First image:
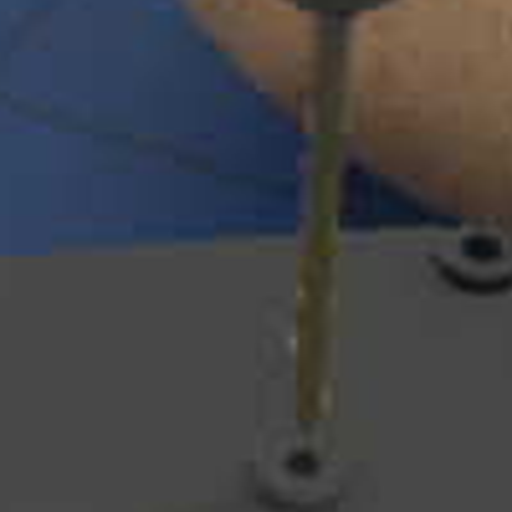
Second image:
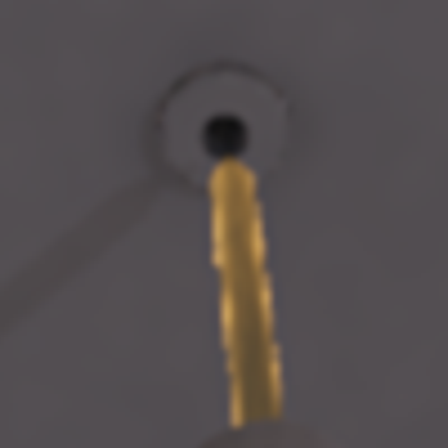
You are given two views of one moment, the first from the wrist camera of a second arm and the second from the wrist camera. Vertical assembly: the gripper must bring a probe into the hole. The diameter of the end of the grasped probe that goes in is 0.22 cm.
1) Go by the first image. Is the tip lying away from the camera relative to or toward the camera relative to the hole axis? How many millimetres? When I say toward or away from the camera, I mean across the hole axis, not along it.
0 mm
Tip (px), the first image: (305, 438)
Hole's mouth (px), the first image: (302, 463)
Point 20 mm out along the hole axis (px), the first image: (317, 250)
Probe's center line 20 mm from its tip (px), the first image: (320, 219)
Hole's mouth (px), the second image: (225, 137)
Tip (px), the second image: (229, 158)
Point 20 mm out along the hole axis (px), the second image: (243, 296)
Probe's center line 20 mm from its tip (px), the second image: (247, 322)
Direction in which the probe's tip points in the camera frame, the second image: [-0.04, -0.47, 0.88]
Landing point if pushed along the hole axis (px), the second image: (226, 138)
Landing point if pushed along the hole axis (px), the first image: (303, 464)
